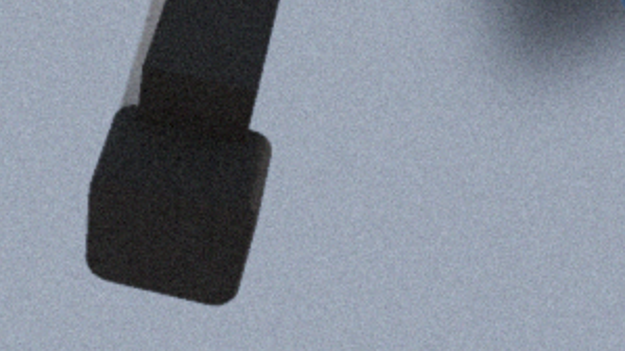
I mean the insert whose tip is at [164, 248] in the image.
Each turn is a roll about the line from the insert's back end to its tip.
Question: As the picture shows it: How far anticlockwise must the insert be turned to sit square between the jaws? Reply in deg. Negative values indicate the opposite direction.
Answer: -17
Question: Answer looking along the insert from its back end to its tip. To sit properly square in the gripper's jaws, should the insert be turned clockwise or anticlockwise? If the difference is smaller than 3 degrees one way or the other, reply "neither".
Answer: Anticlockwise
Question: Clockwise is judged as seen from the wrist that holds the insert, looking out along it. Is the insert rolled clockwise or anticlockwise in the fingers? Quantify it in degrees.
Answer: 17 degrees clockwise
